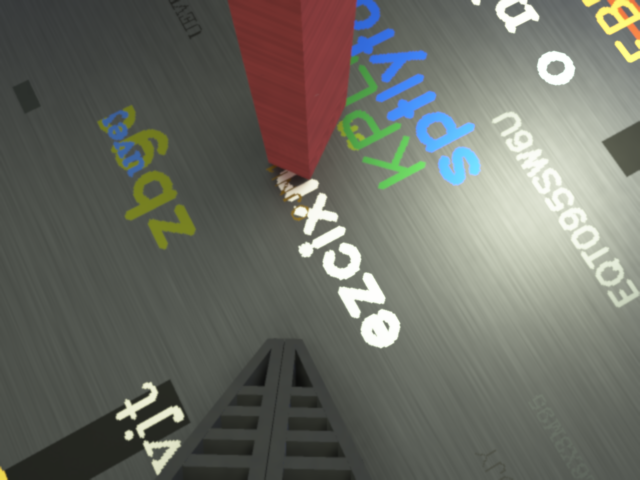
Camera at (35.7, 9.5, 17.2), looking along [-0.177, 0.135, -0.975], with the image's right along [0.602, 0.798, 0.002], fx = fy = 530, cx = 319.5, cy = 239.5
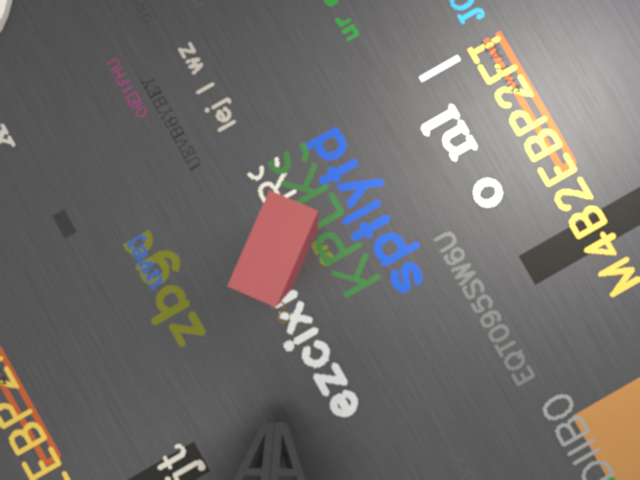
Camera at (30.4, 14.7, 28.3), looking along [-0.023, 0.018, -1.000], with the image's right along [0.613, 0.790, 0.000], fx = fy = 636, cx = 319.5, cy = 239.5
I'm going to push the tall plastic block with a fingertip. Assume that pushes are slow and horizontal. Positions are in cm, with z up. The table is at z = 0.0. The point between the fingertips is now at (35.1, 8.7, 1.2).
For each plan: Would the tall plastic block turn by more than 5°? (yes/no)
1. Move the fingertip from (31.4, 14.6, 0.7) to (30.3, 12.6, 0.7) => yes
